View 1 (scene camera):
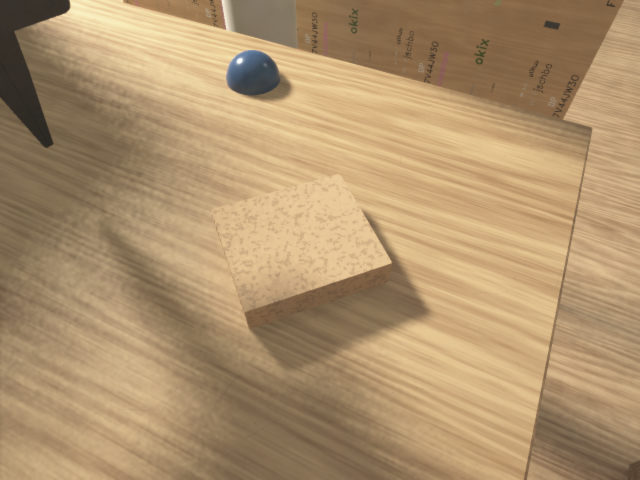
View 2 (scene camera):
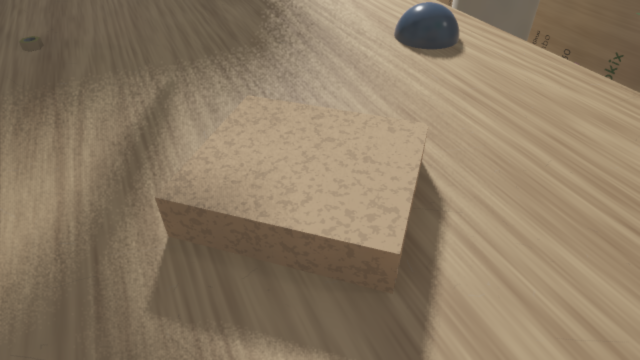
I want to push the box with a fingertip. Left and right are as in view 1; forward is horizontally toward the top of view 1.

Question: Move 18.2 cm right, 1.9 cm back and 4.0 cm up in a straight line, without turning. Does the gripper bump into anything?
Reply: No
